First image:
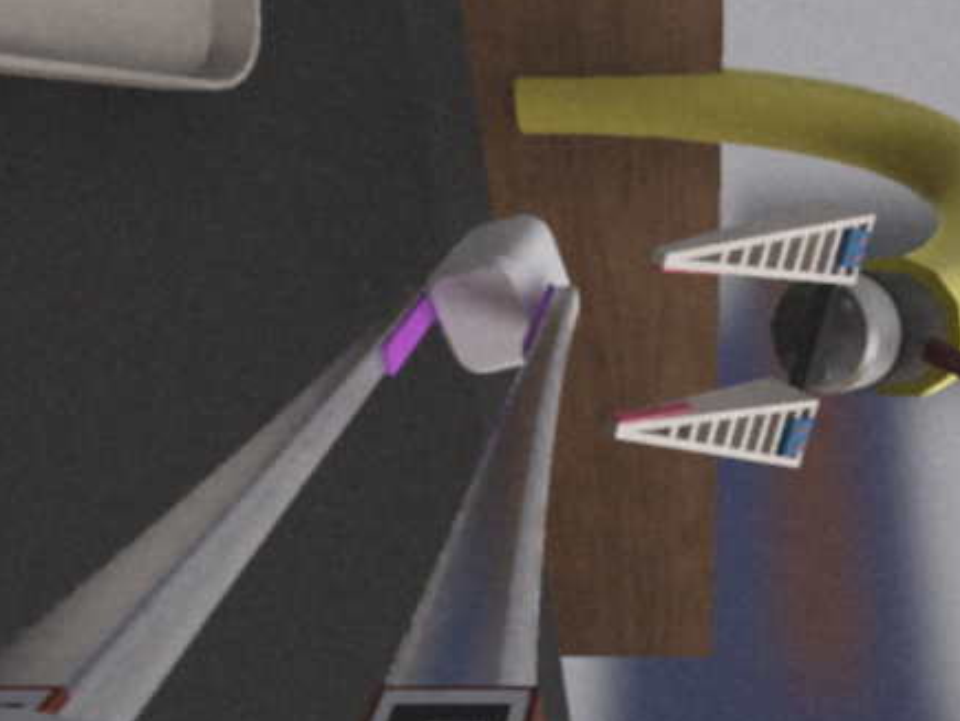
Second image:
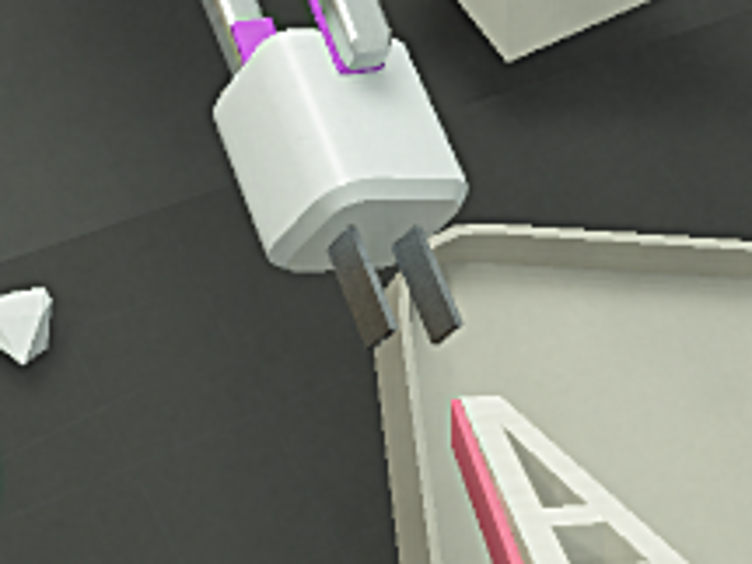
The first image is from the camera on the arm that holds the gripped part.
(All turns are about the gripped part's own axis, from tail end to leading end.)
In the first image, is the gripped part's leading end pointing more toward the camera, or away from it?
away
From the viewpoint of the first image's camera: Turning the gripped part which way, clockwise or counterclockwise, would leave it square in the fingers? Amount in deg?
clockwise, 16°
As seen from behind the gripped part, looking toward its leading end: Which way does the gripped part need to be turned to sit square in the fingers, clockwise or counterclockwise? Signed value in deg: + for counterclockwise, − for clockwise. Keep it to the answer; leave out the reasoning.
-16
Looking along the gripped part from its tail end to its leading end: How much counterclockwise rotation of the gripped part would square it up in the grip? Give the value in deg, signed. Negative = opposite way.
-16
